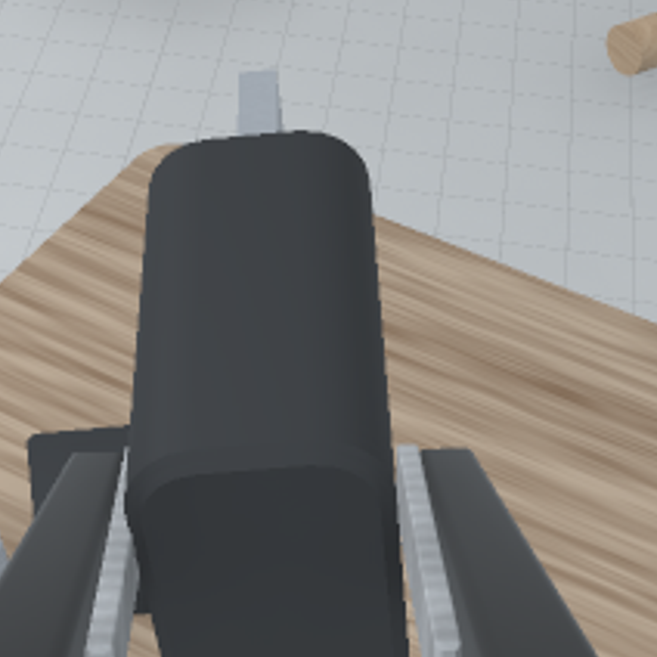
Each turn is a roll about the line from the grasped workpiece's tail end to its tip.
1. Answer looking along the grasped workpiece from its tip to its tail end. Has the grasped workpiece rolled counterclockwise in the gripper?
no
